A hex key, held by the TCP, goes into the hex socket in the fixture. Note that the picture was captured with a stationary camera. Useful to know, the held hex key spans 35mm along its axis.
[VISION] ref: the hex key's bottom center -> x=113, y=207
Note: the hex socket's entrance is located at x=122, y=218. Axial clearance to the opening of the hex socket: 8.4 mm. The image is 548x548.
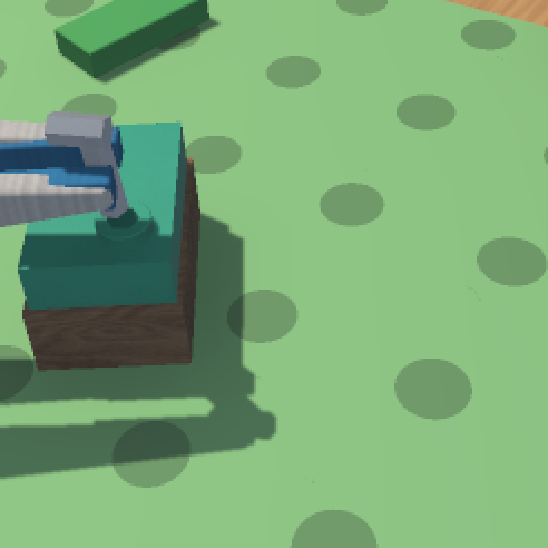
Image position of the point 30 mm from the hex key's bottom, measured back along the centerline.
x=91, y=132
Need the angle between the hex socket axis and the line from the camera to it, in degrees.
48 degrees
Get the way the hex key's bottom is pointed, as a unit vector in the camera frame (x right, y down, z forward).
[0.10, 0.67, 0.74]
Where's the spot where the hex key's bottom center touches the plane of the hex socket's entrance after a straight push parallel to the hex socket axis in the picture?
x=118, y=230
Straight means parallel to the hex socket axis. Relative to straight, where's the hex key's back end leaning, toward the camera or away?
It's leaning toward the camera.
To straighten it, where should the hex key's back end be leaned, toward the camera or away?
It should be leaned away from the camera.
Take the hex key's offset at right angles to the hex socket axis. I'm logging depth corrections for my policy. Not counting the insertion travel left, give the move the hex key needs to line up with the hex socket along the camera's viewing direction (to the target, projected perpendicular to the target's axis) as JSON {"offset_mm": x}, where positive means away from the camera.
{"offset_mm": 4}
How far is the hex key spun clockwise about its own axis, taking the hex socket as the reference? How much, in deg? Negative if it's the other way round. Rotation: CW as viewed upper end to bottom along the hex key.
12
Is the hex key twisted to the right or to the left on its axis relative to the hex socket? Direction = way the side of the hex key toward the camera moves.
Left
